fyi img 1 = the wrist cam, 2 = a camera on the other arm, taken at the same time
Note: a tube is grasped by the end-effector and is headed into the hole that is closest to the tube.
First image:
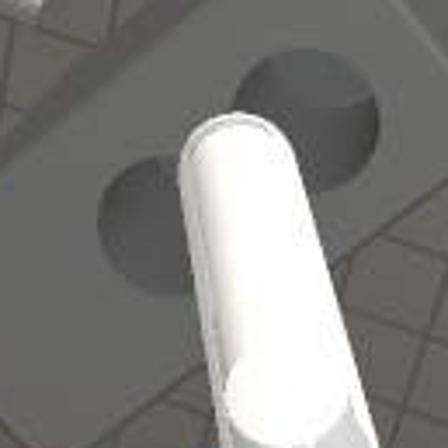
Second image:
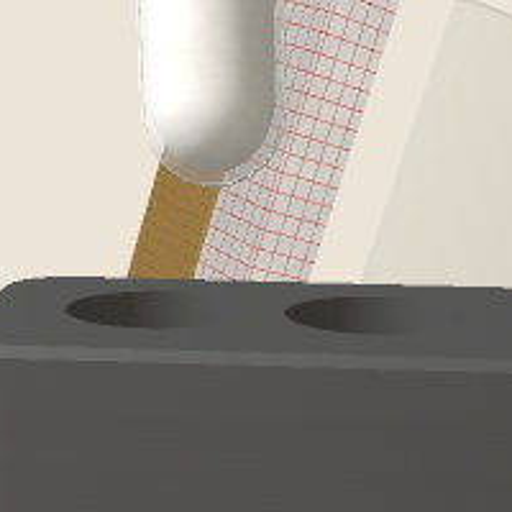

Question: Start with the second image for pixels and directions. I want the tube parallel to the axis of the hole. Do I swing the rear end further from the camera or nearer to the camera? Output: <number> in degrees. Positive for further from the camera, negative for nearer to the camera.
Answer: -14
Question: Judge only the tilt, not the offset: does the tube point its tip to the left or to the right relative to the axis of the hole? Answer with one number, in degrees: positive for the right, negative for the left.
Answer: 2
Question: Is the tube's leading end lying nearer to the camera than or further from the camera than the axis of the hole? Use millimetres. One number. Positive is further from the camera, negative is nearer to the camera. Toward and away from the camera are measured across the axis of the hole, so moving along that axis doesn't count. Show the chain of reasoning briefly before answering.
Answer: The second image: tip at (216, 185), hole at (157, 308)
The first image: tip at (232, 151), hole at (304, 122)
Let g be the gap along the axis, d the offset away from the second image's camera, and s the offset to the right in the second image
s ≈ 3.4 mm
In the second image it looks 6.7 mm out along the axis: 0.98 g + 0.2 d = 6.7
In the first image it looks -4.0 mm across the axis (right is positive): 0.9 d - 0.44 s = -4.0
Solving: g = 7.4 mm, d = -2.8 mm
So: -2.8
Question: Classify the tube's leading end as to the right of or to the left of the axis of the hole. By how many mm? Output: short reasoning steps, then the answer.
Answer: Tip at (216, 185), hole at (157, 308)
Gap along the axis ≈ 7.4 mm
Pushed straight in, it lands at (215, 319)
Its miss has a component of 58.7 px to the right
Scale that way ≈ 17.23 px/mm
Offset = 58.7 / 17.23 = 3.4 mm
So: right, 3.4 mm
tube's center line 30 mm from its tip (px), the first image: (276, 348)
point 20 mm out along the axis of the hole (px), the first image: (279, 193)
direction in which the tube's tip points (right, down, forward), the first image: [-0.10, -0.47, 0.88]
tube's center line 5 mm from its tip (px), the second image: (213, 91)
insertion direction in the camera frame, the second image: [-0.01, 0.92, 0.38]
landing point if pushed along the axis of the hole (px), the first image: (244, 126)
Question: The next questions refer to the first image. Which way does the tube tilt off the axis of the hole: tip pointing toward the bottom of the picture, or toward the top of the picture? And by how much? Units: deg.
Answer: up, 8 deg
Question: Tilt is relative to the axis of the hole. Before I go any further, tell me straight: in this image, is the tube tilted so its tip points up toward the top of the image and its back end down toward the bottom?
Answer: Yes
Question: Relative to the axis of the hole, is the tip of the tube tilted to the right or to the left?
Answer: left
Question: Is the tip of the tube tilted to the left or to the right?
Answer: The tip is tilted to the left.
